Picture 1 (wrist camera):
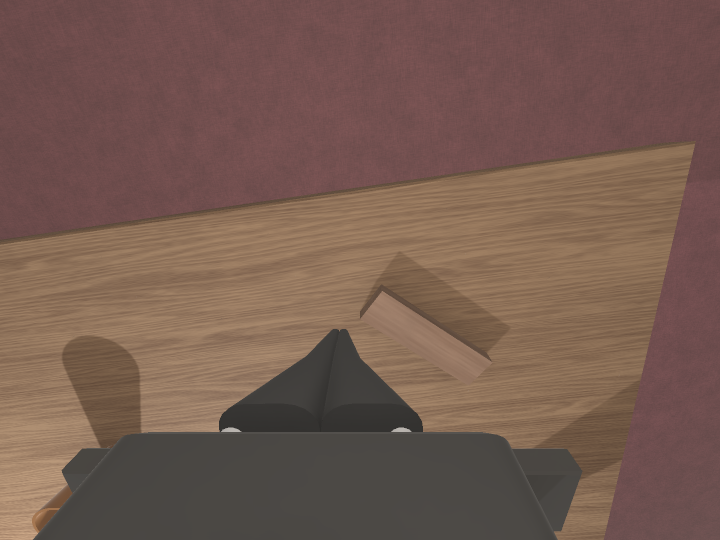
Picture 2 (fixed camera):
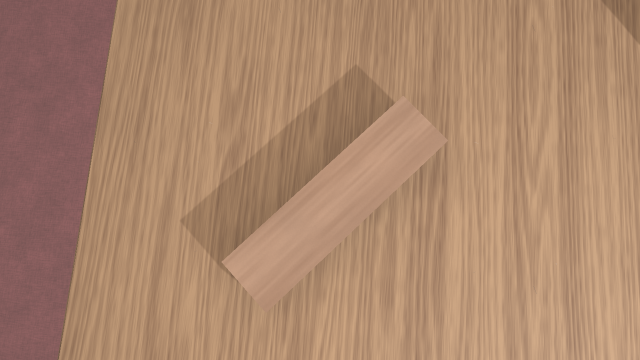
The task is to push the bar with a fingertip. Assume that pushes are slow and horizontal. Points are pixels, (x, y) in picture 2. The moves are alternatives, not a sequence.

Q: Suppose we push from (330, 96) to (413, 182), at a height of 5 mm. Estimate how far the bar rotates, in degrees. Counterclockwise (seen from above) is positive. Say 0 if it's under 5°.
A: -34

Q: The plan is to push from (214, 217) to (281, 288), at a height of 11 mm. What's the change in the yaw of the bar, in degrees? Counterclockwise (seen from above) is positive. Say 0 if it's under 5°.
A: 27

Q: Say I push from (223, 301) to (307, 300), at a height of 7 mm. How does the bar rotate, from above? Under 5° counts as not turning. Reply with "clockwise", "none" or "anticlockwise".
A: anticlockwise

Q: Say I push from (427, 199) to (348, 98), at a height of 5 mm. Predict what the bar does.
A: It slides, and turns counterclockwise by about 45° (seen from above).

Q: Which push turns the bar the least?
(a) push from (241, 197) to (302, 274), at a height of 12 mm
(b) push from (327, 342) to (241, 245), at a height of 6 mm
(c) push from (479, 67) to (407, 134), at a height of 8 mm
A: (c)

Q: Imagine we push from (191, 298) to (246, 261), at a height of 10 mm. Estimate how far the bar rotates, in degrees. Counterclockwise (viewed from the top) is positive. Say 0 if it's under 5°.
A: 0

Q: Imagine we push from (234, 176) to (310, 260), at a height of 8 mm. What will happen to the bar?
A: It slides, and turns counterclockwise by about 30° (seen from above).

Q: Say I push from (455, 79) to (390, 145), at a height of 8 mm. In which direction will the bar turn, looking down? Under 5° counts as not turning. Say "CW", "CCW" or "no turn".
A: no turn

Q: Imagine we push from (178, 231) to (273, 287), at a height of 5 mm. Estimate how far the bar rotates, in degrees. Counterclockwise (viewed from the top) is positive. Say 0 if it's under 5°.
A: 24

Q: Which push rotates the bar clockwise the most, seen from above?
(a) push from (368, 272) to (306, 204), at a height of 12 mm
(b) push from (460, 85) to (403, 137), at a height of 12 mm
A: (a)
